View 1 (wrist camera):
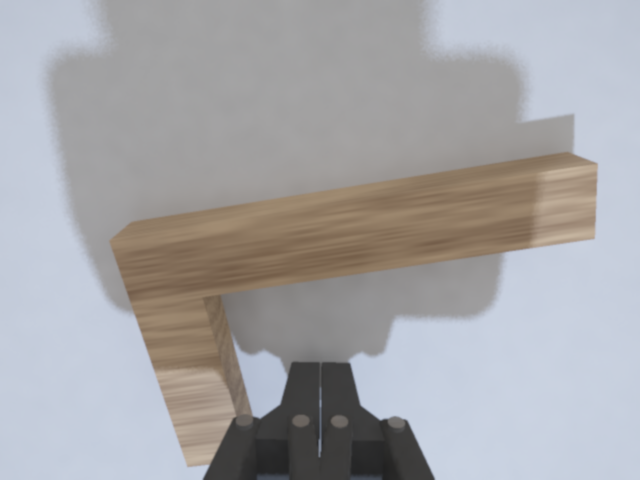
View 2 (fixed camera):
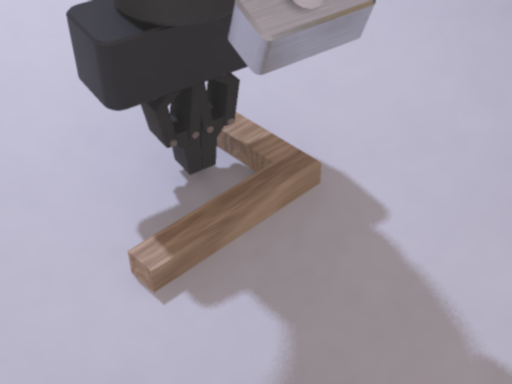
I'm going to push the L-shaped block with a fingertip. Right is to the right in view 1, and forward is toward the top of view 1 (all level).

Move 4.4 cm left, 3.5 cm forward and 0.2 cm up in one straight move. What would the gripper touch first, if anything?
The L-shaped block

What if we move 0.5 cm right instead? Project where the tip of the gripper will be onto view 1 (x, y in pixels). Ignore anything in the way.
(334, 388)

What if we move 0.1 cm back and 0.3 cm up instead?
(320, 397)
